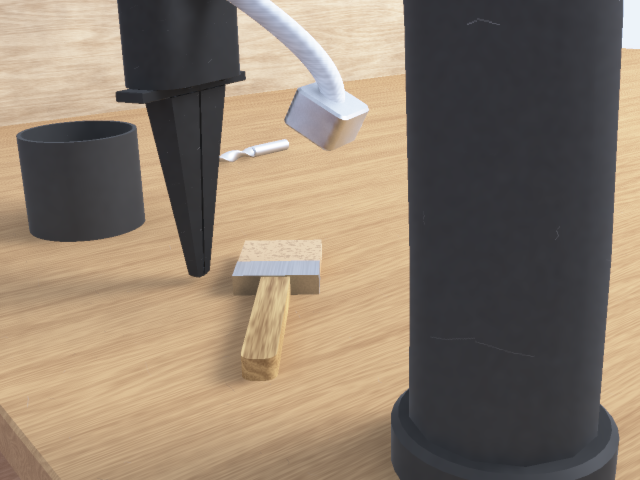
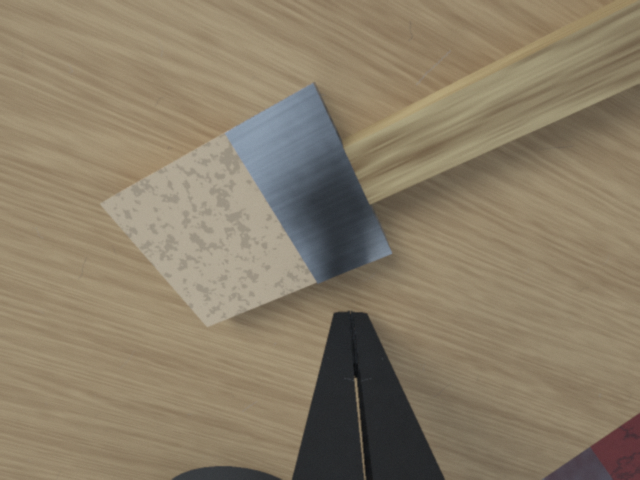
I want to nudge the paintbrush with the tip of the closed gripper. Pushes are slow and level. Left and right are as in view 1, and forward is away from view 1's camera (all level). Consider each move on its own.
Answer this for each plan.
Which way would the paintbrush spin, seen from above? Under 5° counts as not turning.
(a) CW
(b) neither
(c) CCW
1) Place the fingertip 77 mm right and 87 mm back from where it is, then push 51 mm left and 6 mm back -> a
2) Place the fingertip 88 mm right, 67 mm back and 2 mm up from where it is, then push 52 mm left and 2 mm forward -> a
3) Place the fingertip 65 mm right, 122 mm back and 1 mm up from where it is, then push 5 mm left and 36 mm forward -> b
